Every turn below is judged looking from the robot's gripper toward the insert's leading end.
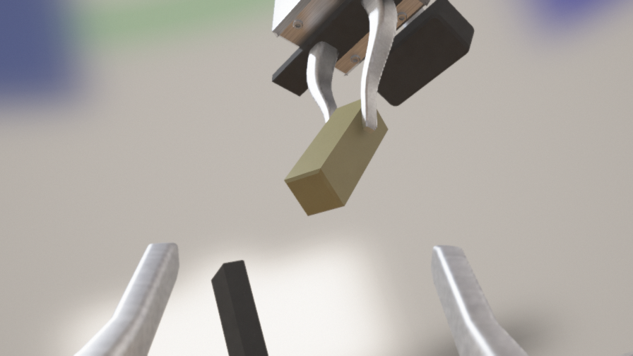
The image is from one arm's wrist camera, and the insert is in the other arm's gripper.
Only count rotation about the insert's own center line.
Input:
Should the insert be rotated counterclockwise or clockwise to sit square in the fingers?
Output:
clockwise

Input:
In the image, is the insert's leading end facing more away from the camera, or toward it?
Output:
toward

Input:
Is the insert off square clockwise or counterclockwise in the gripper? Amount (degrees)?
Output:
counterclockwise, 16 degrees
